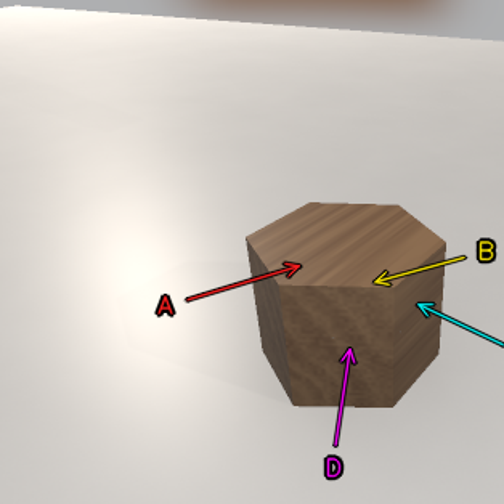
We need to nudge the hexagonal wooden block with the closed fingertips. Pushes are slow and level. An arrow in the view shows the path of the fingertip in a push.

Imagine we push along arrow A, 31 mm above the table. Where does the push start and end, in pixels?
From (187, 299) to (298, 266)

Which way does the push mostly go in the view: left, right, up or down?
right

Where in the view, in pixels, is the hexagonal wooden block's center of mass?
(349, 299)

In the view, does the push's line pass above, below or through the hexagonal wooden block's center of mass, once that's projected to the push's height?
Above it

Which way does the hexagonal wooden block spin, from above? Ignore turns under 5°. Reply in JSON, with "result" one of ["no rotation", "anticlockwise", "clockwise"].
{"result": "clockwise"}
